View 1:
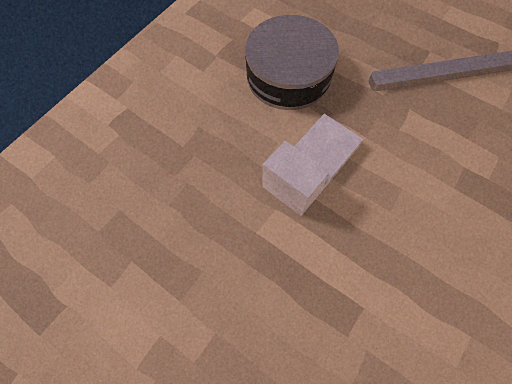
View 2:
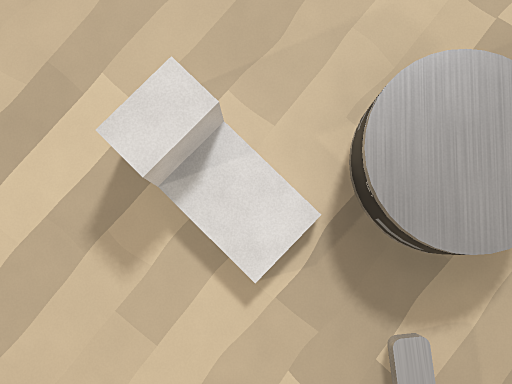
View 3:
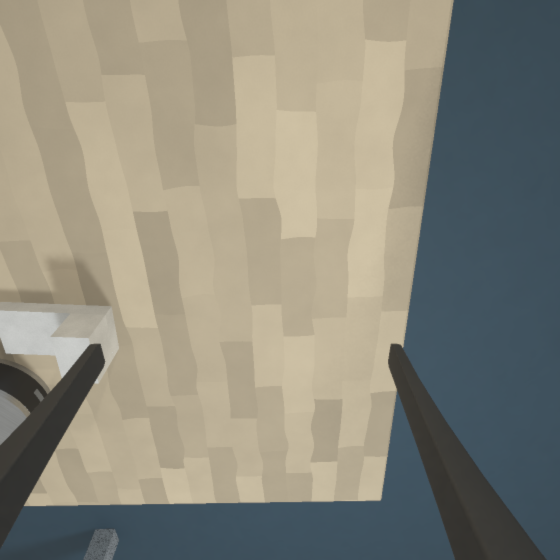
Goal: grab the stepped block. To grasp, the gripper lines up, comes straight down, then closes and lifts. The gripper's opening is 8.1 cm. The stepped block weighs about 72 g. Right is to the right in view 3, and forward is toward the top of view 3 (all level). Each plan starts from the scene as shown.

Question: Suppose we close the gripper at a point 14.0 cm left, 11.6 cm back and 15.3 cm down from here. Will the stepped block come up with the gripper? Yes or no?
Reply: Yes

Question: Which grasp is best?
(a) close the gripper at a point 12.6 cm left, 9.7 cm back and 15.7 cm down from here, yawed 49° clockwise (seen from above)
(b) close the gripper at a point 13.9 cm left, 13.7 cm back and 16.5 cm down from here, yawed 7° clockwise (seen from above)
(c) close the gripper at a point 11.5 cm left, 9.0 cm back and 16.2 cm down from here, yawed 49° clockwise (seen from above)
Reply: (b)

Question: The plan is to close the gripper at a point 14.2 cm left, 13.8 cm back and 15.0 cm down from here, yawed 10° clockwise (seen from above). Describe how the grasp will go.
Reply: It's held firmly, and lifts cleanly.

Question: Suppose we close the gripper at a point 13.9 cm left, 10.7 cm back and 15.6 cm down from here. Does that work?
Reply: Yes.

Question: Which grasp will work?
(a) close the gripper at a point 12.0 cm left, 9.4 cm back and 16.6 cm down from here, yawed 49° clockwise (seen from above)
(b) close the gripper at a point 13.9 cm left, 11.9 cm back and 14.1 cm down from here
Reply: (b)
